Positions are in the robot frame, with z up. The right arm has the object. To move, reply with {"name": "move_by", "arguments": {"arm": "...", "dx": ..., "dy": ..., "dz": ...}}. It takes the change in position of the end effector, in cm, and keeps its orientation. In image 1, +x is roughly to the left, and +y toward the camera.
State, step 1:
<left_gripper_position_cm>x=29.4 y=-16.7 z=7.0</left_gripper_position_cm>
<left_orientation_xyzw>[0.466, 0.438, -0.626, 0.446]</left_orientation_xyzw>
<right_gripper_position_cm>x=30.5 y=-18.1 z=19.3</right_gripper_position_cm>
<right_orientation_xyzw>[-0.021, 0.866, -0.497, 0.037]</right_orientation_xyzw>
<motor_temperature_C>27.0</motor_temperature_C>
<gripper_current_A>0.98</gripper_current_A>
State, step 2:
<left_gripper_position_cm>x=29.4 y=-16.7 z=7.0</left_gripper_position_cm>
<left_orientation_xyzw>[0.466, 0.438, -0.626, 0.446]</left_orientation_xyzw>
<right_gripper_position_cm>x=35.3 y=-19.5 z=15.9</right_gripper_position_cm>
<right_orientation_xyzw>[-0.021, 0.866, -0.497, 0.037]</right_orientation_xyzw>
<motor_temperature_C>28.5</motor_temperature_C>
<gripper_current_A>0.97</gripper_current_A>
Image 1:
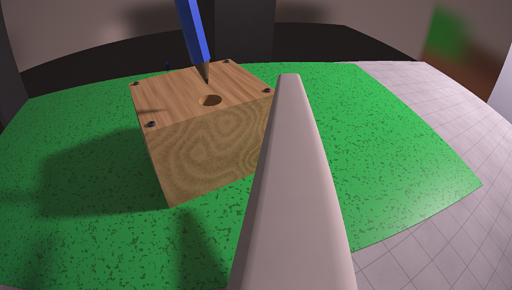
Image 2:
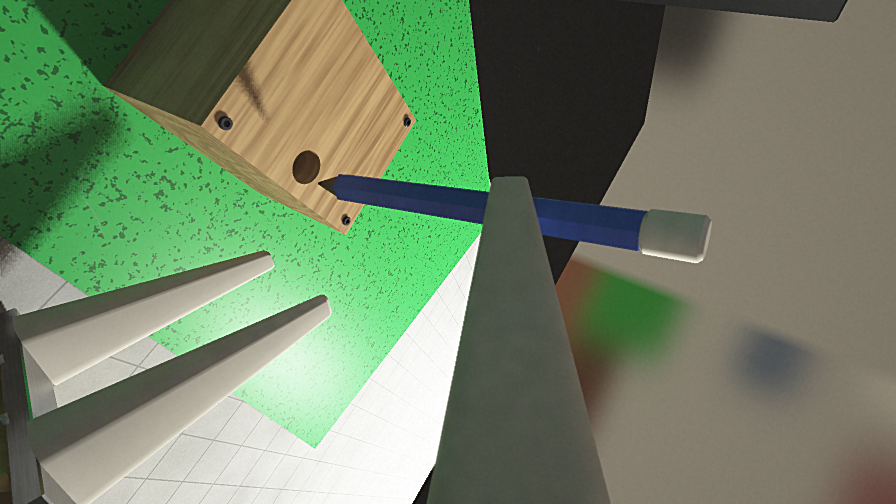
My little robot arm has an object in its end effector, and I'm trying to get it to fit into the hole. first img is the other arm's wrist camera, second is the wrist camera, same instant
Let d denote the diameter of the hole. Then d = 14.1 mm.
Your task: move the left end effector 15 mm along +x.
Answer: {"name": "move_by", "arguments": {"arm": "left", "dx": 1.5, "dy": 0.0, "dz": 0.0}}

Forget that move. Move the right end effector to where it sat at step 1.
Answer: {"name": "move_by", "arguments": {"arm": "right", "dx": -4.8, "dy": 1.4, "dz": 3.4}}

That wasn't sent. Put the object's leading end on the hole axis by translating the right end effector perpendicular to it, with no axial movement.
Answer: {"name": "move_by", "arguments": {"arm": "right", "dx": -0.1, "dy": -0.6, "dz": 0.0}}
